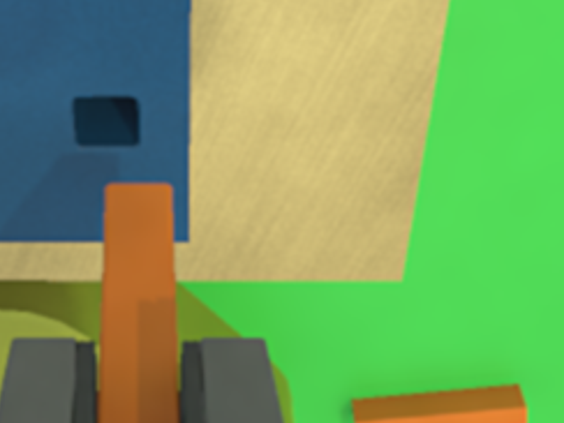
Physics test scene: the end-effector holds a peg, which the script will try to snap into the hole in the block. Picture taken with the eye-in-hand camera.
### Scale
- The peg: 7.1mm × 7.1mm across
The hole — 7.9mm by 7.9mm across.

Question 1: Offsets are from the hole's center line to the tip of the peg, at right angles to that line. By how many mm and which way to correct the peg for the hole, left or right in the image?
4.3 mm left

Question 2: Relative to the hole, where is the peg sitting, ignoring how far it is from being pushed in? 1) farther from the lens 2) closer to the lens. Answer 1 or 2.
2
